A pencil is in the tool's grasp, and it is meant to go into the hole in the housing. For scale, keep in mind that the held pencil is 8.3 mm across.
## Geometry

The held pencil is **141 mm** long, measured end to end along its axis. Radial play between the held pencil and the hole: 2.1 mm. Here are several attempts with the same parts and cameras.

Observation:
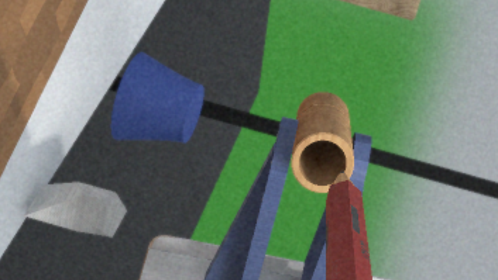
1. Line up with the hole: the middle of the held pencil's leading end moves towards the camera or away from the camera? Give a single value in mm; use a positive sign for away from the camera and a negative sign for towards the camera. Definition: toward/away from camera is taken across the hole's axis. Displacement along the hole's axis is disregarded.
4
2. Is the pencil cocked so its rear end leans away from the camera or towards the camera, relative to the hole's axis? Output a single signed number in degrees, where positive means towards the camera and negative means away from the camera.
0
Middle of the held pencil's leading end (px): (341, 172)
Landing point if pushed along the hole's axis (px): (340, 147)

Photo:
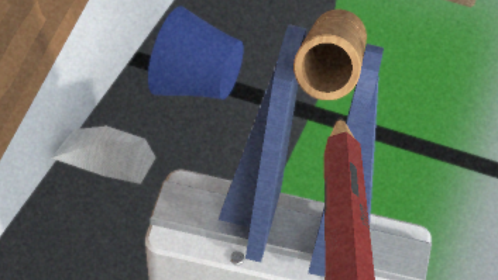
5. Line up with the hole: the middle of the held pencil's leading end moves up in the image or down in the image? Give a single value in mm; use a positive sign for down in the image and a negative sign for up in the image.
-10
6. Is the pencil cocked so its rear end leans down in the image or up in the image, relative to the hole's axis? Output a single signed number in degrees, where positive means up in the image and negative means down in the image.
-7
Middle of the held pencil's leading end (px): (340, 118)
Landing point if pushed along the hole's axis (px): (342, 107)

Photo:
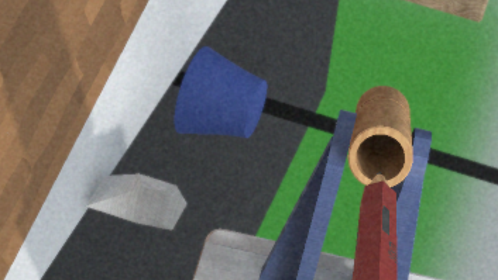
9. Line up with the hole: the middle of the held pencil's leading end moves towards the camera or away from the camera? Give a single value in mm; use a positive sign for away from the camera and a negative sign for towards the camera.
0
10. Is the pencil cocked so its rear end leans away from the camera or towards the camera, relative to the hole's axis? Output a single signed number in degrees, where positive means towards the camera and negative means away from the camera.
0
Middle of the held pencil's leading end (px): (379, 173)
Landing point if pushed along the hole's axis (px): (380, 158)
